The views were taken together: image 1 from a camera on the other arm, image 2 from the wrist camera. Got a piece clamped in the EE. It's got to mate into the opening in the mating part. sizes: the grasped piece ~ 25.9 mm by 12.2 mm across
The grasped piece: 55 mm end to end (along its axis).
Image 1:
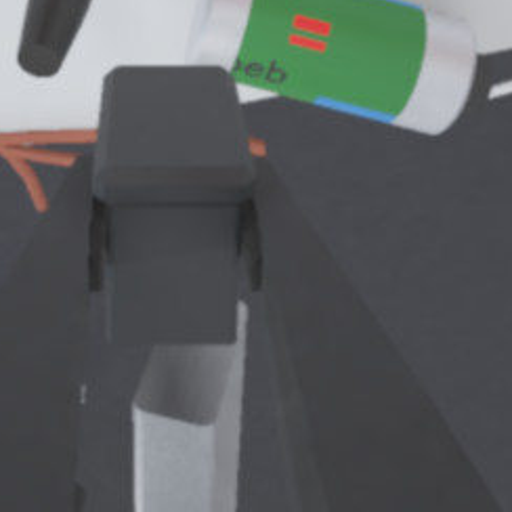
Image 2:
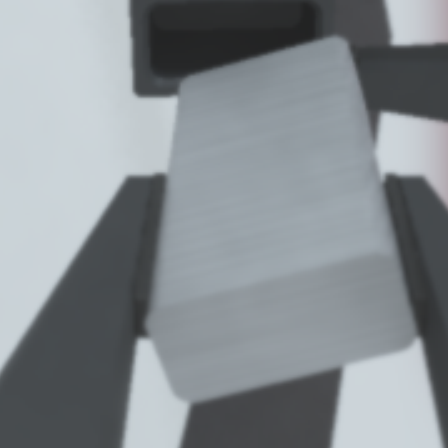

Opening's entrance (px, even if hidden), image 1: [169, 273]
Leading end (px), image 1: [193, 351]
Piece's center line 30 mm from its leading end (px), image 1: [190, 486]
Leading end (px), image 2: [271, 92]
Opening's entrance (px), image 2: [233, 43]
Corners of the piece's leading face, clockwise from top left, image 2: [175, 79], [344, 33], [365, 105], [200, 149]
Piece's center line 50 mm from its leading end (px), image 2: [280, 300]
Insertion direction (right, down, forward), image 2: [-0.08, -0.35, 0.93]
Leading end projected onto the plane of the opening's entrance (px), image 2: [266, 63]
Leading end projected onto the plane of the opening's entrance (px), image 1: [194, 295]
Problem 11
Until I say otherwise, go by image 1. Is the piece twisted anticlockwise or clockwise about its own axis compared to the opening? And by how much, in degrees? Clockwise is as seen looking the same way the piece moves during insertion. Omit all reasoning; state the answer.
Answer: Anticlockwise, 17°
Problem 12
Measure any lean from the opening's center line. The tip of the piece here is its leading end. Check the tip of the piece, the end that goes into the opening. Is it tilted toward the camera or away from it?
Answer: Toward the camera
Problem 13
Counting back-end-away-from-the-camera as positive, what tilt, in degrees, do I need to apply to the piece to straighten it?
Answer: -4 degrees
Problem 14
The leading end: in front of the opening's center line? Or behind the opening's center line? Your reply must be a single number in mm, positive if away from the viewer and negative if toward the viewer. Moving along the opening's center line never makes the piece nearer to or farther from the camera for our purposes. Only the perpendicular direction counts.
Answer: -5.0
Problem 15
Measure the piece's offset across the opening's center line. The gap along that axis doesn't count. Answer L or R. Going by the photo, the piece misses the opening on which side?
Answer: R
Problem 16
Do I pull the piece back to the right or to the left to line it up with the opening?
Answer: left
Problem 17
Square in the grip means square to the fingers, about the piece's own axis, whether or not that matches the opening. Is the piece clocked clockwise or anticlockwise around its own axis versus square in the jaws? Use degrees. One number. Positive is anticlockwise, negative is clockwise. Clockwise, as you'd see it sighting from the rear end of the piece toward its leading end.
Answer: 17
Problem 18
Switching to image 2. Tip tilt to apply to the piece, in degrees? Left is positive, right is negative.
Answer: +3°
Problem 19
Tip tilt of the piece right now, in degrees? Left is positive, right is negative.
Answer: -3°
